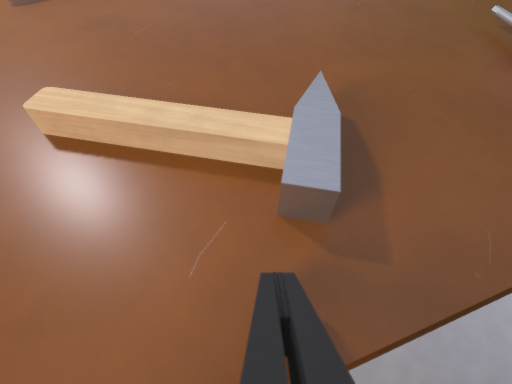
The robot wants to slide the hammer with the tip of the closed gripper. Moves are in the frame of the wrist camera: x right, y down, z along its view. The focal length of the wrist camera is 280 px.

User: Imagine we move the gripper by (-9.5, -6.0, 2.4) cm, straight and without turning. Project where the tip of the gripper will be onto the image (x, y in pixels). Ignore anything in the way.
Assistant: (78, 148)

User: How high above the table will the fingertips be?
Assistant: 2.7 cm

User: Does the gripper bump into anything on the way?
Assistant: No

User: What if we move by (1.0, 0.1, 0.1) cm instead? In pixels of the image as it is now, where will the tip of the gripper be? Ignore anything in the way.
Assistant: (300, 289)

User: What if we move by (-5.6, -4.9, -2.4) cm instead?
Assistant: (105, 159)

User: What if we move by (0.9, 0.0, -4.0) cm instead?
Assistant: (323, 343)

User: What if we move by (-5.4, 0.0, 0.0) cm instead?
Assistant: (142, 288)

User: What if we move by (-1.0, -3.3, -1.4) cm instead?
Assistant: (252, 207)
